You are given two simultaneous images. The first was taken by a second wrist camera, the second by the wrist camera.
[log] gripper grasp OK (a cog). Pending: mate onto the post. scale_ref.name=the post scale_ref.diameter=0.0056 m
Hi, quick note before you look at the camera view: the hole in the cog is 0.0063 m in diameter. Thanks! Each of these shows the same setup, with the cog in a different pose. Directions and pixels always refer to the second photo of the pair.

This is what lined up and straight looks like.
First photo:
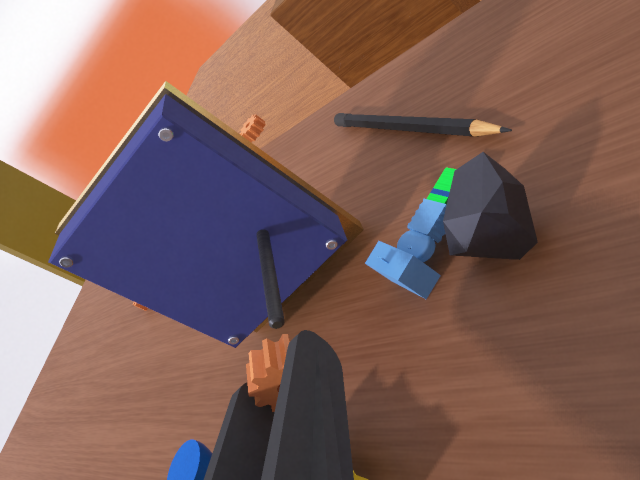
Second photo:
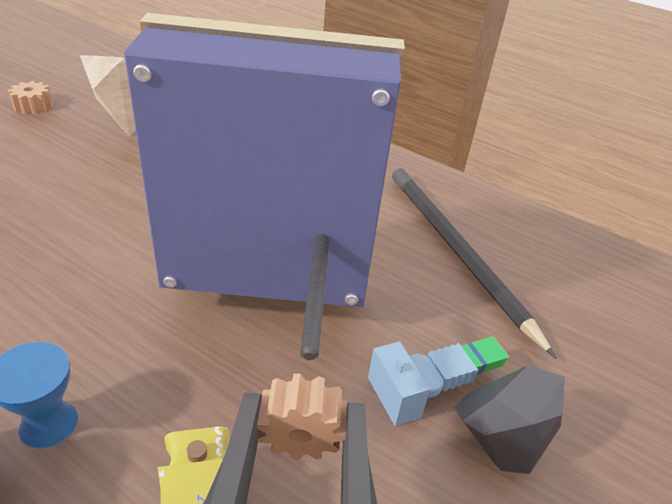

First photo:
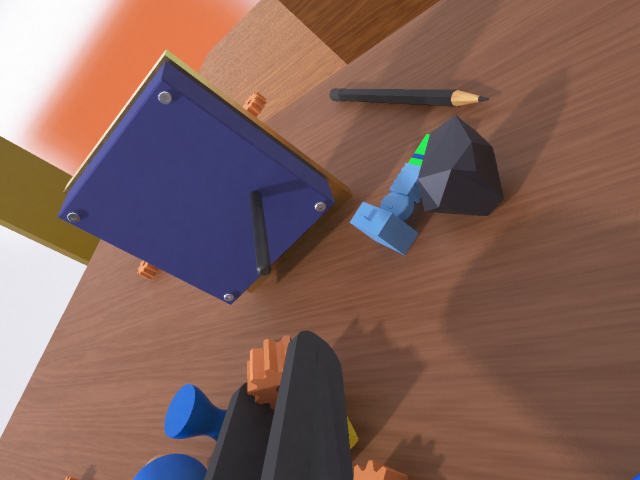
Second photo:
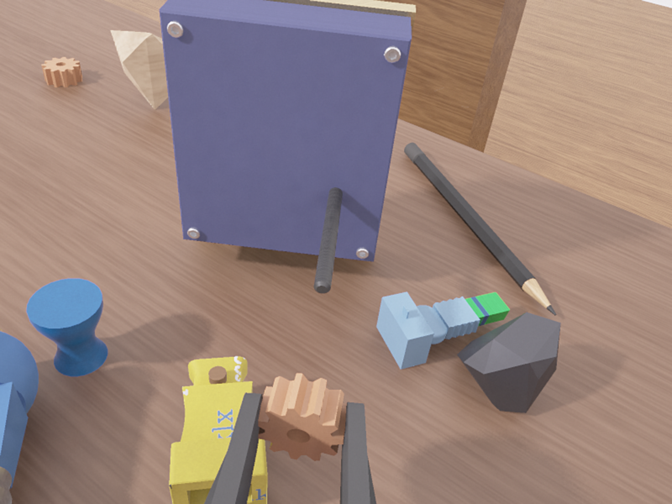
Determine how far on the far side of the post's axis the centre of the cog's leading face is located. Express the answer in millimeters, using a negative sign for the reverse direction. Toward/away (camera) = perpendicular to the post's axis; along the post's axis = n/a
+4.3
